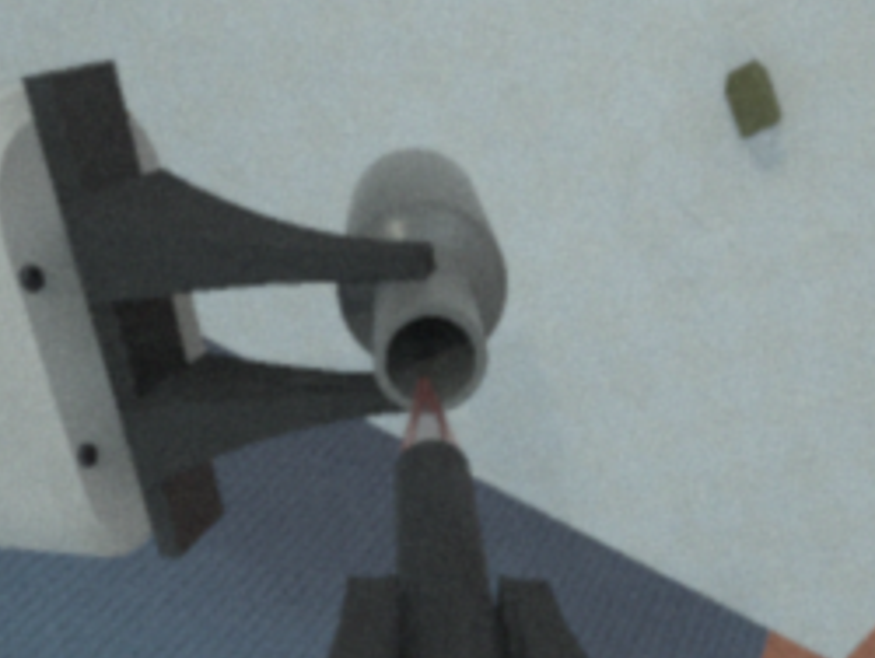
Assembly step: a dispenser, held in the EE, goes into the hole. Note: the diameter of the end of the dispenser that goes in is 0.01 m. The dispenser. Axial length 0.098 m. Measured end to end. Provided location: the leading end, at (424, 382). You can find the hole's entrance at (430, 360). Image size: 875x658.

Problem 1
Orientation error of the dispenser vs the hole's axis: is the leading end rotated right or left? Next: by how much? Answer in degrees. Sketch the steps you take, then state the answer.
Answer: Leading end at (424, 382)
50 mm back along its center line: (436, 523)
If it were straight, that would be at (436, 523)
The difference has a component of 0.0 px left
At about 8.13 px/mm, that's 0.0 / 8.13 = 0.0 mm
Its rear end leans asin(0.0 / 50) = 0° that way
Answer: 0°
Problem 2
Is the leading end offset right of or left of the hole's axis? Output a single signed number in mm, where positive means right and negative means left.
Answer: -1.4
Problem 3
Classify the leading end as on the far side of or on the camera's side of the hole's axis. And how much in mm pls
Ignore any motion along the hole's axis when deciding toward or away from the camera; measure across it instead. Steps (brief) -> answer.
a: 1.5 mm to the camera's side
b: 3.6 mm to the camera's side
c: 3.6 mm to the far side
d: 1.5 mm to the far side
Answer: Leading end at (424, 382), hole at (430, 360)
Gap along the axis ≈ 0.1 mm
Pushed straight in, it lands at (424, 382)
Its miss has a component of 21.0 px away from the camera
Scale that way ≈ 5.82 px/mm
Offset = 21.0 / 5.82 = 3.6 mm
Answer: c
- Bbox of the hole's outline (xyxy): [384, 314, 476, 404]
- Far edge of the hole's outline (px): (434, 404)
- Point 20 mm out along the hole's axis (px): (435, 405)
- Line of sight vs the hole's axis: 19°
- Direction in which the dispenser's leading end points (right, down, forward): [-0.02, -0.52, 0.86]
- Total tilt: 0°
